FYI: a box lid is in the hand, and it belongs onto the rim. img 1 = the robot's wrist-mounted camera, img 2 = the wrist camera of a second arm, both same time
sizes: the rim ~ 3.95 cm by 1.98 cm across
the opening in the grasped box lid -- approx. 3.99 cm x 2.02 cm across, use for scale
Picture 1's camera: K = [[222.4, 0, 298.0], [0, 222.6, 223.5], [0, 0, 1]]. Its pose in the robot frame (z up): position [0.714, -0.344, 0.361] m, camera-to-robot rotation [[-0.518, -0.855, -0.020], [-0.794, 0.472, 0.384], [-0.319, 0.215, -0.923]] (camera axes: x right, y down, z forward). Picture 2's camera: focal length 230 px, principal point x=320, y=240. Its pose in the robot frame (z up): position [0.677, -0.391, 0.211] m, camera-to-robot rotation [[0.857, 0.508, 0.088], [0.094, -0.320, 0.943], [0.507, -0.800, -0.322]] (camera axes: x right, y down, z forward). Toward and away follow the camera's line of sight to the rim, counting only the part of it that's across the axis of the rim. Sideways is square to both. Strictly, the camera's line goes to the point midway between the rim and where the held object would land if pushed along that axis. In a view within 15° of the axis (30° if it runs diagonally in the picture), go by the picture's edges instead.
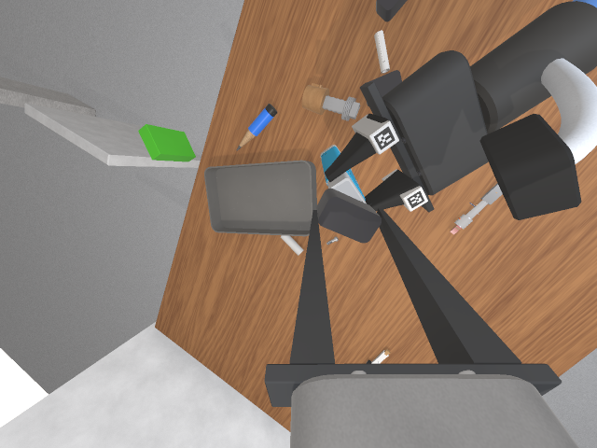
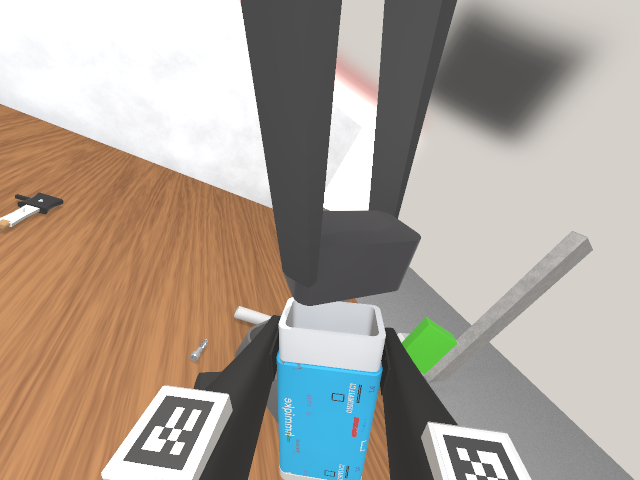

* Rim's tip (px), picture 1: x=349, y=199
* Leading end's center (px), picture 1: x=343, y=210
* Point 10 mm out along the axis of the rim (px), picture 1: x=351, y=205
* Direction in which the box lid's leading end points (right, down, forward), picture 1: [-0.01, -0.41, 0.91]
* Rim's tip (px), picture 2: x=332, y=315
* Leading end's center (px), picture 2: x=341, y=276
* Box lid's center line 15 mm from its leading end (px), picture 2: x=350, y=244
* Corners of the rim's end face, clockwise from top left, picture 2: x=289, y=296, x=379, y=305, x=387, y=340, x=276, y=327
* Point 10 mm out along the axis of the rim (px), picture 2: x=334, y=294
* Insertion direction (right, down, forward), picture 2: [-0.05, 0.93, 0.36]
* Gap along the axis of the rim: 14.5 mm
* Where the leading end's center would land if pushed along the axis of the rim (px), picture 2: x=339, y=306
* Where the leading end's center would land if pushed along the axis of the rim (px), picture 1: x=341, y=201

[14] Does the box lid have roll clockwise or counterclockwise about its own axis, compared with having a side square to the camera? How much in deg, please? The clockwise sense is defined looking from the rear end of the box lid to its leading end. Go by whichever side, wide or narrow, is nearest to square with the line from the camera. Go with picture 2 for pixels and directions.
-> 35° counterclockwise

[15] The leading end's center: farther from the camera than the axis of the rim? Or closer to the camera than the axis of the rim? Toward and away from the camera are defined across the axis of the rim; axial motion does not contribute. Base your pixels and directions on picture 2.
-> Farther

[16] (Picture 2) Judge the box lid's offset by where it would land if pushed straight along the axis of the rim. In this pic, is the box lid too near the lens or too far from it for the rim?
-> Too far

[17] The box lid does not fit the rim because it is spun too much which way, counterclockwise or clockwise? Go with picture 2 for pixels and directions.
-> counterclockwise

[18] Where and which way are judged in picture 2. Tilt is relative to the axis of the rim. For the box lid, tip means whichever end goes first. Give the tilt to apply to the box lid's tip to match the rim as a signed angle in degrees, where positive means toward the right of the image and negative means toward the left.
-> +8°

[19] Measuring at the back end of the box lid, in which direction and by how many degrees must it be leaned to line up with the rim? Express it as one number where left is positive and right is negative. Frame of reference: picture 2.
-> +8°

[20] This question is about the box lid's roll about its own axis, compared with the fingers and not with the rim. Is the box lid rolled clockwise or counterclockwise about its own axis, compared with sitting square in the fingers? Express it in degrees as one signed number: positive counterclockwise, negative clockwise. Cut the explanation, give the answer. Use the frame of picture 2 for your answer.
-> -26

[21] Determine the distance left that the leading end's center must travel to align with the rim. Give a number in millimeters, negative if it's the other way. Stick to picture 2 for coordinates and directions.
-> +2.4

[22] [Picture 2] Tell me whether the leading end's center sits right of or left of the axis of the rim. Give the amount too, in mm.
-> 2.4 mm right

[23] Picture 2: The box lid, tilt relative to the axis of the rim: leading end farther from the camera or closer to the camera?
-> Farther

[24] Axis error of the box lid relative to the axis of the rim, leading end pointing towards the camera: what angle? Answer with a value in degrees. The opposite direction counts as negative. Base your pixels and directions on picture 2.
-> -8

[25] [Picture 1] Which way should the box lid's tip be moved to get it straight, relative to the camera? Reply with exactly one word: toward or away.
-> toward

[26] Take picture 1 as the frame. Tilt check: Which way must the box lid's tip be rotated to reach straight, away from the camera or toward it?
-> The tip must be rotated 9° toward the camera.
